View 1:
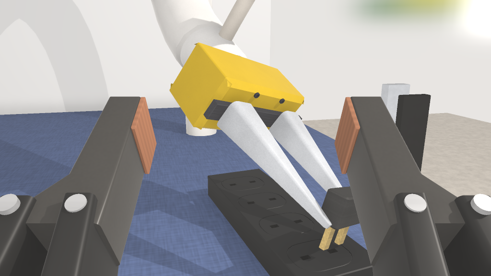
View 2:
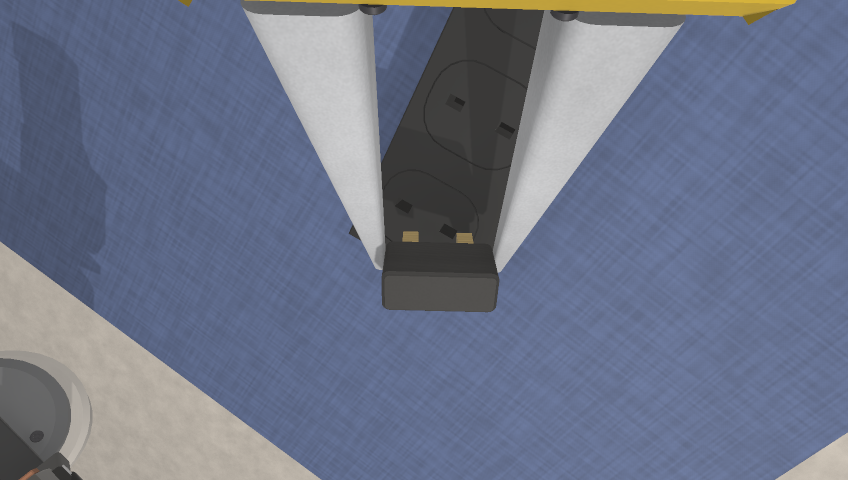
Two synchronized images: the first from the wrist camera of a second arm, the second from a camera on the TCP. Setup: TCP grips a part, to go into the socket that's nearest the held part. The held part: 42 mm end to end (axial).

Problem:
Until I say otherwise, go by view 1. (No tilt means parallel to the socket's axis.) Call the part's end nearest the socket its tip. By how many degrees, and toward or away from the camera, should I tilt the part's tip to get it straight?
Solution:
8 degrees, away from the camera.

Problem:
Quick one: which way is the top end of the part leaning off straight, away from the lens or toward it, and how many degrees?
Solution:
Away from the lens, 8°

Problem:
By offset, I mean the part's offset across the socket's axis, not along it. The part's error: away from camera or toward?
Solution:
Away from the camera.

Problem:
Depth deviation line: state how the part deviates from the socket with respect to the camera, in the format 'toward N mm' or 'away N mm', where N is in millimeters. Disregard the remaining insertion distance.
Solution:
away 3.2 mm

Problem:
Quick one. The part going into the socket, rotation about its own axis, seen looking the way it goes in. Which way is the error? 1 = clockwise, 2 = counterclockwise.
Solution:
2

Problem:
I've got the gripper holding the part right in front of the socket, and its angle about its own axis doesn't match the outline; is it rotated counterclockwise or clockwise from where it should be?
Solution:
It's rotated 24° counterclockwise from where it should be.

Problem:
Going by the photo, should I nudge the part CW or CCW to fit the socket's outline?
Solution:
Nudge it 24° CW.

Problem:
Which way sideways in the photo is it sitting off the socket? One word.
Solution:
right

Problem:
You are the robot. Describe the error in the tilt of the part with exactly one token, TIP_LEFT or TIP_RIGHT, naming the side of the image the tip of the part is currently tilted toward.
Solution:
TIP_LEFT
